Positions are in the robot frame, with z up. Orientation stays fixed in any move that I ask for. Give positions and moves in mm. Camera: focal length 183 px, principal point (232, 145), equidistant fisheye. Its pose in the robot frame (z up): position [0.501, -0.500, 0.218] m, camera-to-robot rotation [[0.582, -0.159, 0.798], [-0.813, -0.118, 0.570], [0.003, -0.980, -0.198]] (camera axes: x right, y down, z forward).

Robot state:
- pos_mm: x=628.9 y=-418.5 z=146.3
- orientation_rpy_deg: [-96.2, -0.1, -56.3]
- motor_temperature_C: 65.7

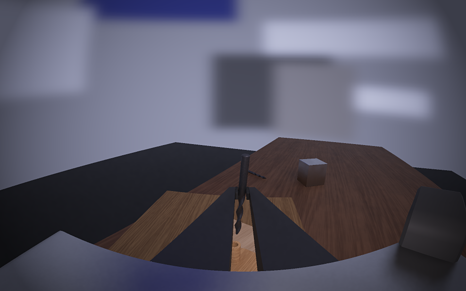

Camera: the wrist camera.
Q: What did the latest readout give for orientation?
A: [-96.2, -0.1, -56.3]
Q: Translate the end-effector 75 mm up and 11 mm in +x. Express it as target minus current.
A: x=11.0 y=0.0 z=75.0
